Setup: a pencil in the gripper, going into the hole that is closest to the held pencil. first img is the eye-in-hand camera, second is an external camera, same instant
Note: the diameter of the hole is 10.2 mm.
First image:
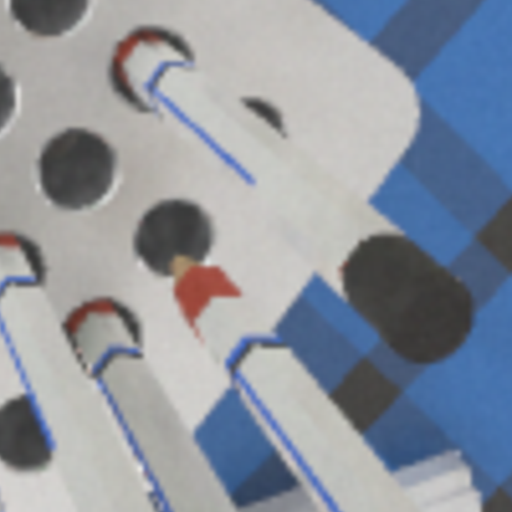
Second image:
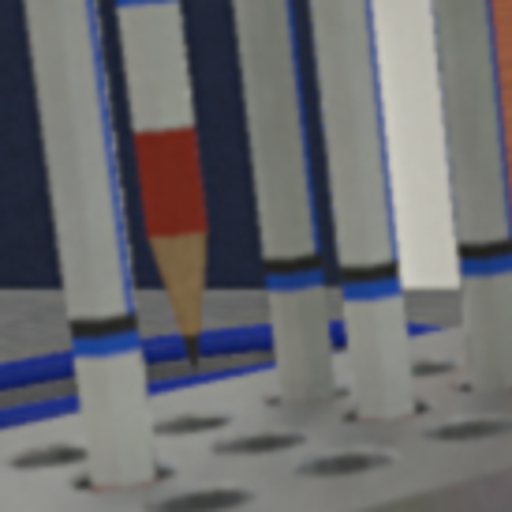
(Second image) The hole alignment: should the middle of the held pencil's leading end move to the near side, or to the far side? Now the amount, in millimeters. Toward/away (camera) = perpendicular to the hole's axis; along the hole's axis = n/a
1 mm to the far side
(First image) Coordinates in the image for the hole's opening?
[175, 240]
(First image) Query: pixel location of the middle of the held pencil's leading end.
[173, 255]
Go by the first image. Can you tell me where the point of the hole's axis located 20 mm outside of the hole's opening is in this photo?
[211, 284]
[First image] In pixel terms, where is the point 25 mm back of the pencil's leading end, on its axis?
[222, 319]
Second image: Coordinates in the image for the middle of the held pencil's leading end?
[195, 366]
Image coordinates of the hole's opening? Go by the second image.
[187, 422]
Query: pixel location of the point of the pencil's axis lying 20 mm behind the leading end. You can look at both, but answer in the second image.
[172, 188]
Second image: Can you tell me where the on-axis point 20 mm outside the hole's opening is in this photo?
[165, 246]
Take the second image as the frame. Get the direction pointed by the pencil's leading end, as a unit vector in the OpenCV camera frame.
[0.10, 0.98, 0.16]
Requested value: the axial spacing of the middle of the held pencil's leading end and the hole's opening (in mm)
6
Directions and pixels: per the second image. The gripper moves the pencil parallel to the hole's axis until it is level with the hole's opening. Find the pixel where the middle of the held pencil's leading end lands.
[202, 422]
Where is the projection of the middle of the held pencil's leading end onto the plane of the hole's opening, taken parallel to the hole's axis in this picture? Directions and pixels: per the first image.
[162, 242]
